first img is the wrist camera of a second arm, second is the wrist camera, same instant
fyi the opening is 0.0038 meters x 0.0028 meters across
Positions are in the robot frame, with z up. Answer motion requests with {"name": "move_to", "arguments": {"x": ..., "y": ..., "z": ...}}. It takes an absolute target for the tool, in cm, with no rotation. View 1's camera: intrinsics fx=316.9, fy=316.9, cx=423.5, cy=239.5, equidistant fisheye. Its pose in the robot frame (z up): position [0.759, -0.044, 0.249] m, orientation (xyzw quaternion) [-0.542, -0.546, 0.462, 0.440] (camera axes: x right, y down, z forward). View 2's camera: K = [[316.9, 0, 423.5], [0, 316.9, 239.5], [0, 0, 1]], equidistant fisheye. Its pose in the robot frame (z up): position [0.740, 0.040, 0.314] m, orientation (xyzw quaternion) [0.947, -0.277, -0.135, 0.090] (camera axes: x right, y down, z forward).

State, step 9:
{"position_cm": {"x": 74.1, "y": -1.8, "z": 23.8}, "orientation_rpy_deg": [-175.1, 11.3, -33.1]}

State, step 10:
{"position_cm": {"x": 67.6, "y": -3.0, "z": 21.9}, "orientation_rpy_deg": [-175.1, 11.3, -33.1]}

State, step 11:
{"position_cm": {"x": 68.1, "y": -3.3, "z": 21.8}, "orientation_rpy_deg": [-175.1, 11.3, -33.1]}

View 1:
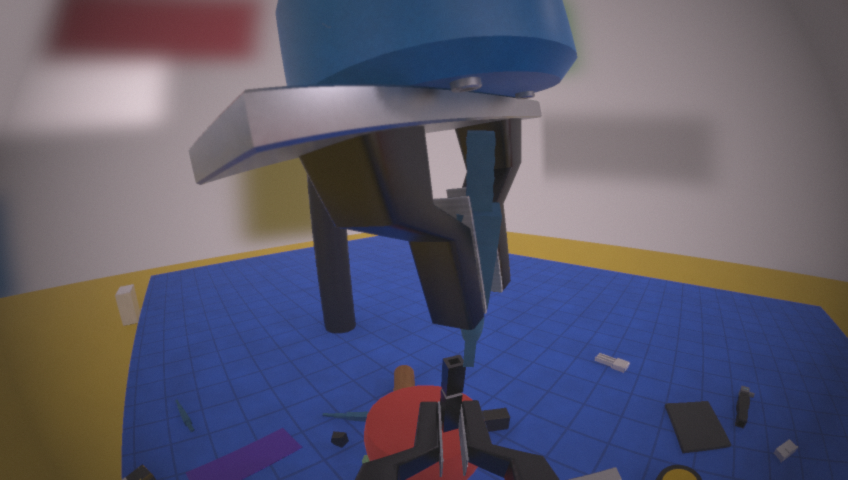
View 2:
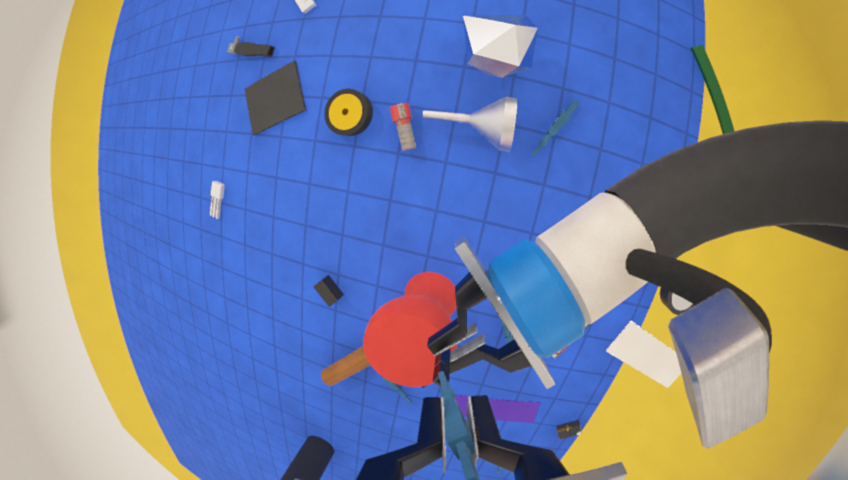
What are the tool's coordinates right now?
{"x": 68.1, "y": -3.3, "z": 21.8}
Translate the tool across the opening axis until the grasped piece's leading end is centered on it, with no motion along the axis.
{"name": "move_to", "arguments": {"x": 67.8, "y": -3.7, "z": 21.9}}
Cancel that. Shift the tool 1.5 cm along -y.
{"name": "move_to", "arguments": {"x": 68.1, "y": -4.8, "z": 21.8}}
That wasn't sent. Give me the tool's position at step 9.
{"x": 74.1, "y": -1.8, "z": 23.8}
